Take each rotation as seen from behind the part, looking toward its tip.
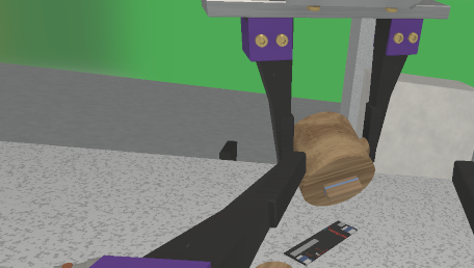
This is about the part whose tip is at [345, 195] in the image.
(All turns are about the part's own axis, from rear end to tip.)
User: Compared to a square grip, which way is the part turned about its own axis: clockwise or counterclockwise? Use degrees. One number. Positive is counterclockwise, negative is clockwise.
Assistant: -8
